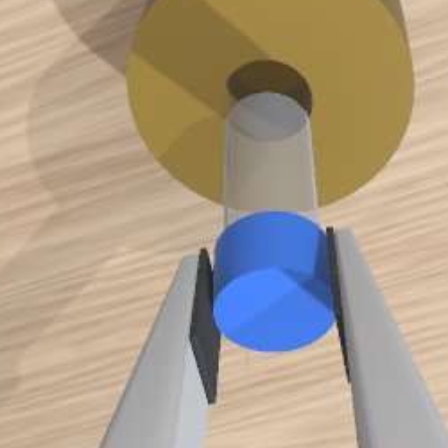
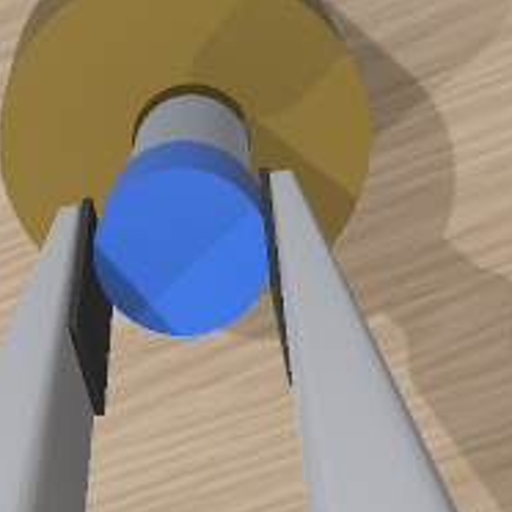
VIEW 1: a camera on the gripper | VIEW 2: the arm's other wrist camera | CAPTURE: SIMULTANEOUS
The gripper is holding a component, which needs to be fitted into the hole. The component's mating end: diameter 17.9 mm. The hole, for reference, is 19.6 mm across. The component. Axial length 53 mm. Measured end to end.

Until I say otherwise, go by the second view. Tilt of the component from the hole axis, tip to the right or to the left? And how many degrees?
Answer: 2.9° right
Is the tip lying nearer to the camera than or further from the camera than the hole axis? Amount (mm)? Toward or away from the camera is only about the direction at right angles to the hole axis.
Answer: 1 mm nearer
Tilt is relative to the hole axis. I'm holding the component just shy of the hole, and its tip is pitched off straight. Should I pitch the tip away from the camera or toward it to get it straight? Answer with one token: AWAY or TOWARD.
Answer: TOWARD
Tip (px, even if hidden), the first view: (267, 125)
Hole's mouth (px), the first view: (267, 102)
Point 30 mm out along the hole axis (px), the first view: (260, 176)
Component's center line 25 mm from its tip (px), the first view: (270, 203)
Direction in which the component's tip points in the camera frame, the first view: [-0.07, -0.72, 0.69]
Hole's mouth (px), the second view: (191, 140)
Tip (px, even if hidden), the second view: (192, 149)
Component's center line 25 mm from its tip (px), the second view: (188, 191)
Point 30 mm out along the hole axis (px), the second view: (200, 215)
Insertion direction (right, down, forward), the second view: [-0.09, -0.44, 0.89]
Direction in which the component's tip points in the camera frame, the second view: [-0.02, -0.32, 0.95]
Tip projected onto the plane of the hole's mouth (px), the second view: (190, 132)
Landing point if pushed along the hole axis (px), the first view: (268, 108)
